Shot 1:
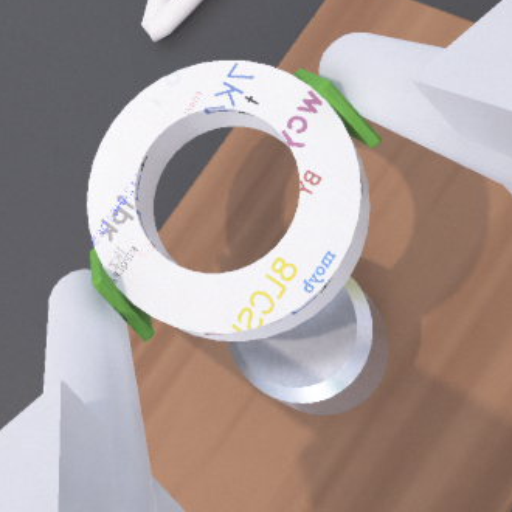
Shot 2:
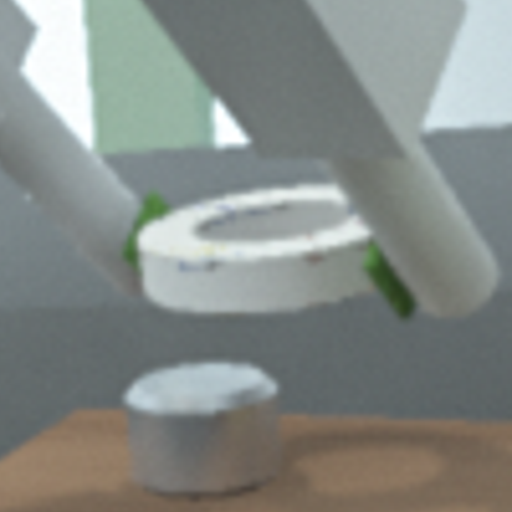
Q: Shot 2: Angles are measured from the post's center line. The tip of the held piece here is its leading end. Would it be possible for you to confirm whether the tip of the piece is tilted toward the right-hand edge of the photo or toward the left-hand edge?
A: It is tilted toward the right-hand edge.
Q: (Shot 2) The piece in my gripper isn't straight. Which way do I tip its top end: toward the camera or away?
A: Away from the camera.
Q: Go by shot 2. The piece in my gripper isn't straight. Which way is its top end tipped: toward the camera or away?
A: Toward the camera.
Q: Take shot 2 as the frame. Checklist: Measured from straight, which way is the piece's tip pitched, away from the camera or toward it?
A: The tip is pitched 4° away from the camera.
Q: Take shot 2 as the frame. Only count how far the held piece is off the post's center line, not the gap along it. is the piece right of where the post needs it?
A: yes
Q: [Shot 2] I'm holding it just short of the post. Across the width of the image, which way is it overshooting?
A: To the right.
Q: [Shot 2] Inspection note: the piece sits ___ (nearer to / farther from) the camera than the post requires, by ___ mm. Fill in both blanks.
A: Farther from, 10 mm
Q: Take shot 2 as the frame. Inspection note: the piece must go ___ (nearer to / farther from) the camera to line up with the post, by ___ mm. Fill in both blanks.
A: Nearer to, 10 mm
